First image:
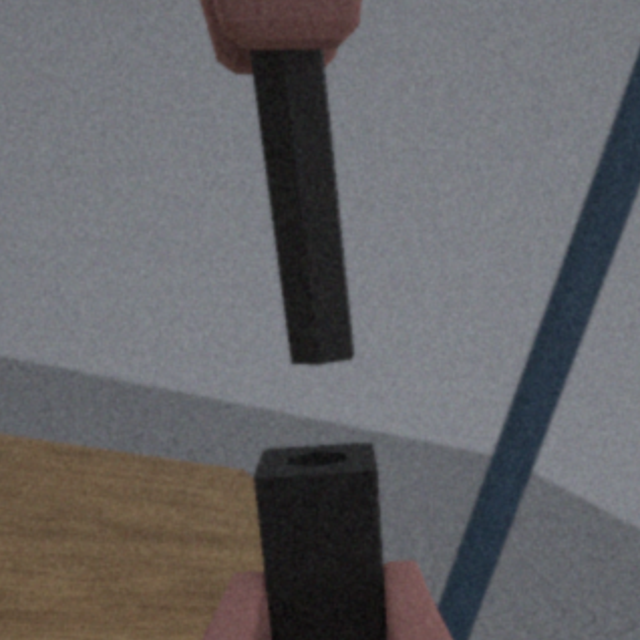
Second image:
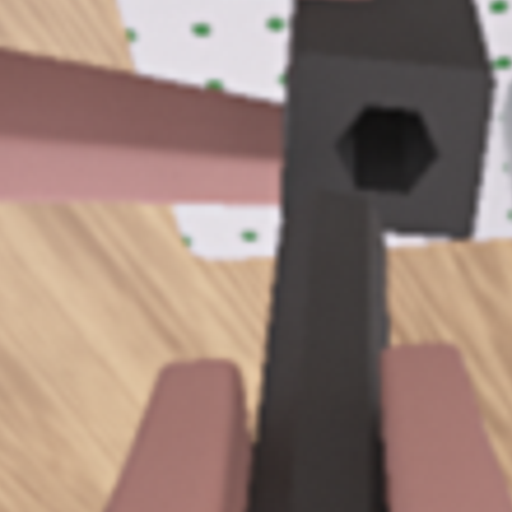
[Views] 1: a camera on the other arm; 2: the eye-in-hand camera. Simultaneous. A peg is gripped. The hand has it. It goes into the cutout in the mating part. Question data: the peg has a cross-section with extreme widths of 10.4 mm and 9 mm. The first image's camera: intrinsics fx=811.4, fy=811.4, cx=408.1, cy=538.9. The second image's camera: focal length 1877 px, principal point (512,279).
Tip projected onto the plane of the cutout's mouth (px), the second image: (331,167)
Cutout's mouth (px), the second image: (387,150)
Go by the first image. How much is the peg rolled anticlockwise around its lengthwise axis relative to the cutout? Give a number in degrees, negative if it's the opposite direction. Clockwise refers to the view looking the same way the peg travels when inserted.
-5
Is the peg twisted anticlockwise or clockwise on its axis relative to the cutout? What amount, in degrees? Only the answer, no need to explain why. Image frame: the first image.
5 degrees clockwise
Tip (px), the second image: (333,237)
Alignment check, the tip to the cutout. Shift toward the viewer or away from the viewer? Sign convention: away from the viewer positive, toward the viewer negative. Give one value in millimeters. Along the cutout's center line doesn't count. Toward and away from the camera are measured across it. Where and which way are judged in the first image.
5.4
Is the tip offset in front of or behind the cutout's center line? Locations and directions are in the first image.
In front
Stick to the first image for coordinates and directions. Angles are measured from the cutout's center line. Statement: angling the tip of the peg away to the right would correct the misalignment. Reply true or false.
false
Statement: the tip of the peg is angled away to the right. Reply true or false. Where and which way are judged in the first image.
true
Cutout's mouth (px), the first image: (316,458)
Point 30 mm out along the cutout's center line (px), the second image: (400,285)
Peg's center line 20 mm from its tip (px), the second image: (328,330)
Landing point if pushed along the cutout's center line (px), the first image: (331,466)
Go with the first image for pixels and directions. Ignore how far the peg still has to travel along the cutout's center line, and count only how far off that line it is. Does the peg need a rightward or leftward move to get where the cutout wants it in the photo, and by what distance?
Leftward, 2.3 mm
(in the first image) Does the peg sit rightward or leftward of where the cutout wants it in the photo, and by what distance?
Rightward, 2.3 mm
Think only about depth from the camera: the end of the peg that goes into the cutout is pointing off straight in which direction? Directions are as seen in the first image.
Away from the camera
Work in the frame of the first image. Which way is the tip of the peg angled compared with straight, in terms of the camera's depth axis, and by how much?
Away from the camera, 2°
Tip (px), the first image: (323,359)
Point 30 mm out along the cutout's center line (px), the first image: (300,262)
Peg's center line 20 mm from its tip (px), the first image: (306,214)
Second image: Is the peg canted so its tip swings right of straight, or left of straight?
Right
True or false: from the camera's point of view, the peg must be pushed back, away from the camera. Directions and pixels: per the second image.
False
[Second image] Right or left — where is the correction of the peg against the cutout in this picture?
Right
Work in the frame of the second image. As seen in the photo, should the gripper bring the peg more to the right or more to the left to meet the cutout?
It should bring it more to the right.
